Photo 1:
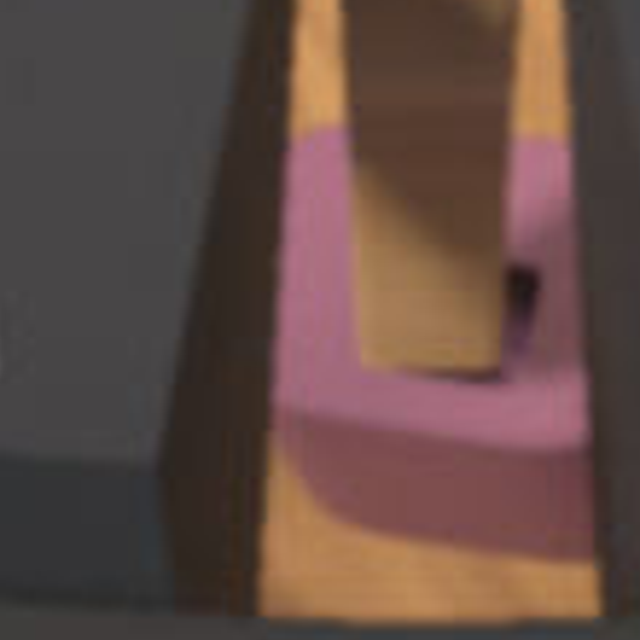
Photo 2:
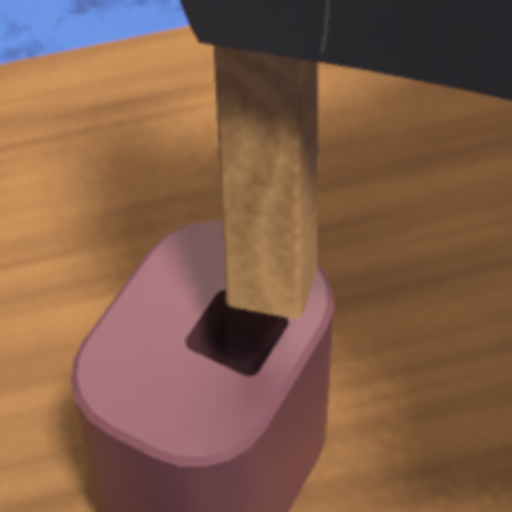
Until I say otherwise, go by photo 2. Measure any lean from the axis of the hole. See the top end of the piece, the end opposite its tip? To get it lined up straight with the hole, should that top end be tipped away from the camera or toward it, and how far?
Toward the camera, 9 degrees.
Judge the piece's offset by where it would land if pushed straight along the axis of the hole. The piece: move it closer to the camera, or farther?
Farther
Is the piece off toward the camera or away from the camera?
toward the camera
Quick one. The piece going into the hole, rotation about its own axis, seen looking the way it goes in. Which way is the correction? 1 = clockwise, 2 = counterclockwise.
1
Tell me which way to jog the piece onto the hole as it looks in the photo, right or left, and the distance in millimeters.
Left, 5 millimeters
